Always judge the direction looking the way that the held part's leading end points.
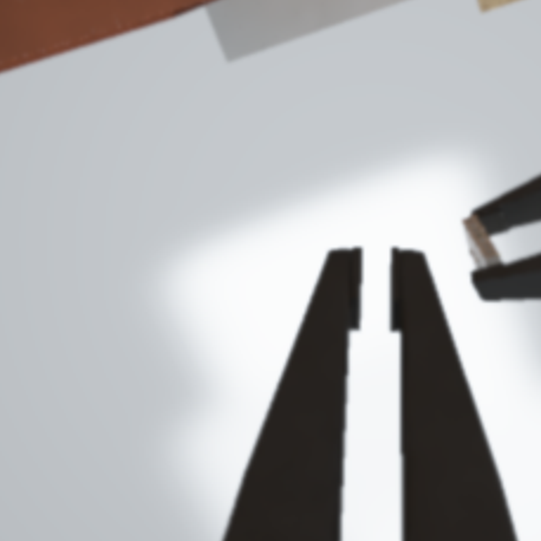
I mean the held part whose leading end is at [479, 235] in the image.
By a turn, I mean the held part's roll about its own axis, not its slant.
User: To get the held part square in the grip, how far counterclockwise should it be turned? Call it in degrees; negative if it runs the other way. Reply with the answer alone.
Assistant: 19

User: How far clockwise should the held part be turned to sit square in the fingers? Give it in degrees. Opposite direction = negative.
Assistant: -19
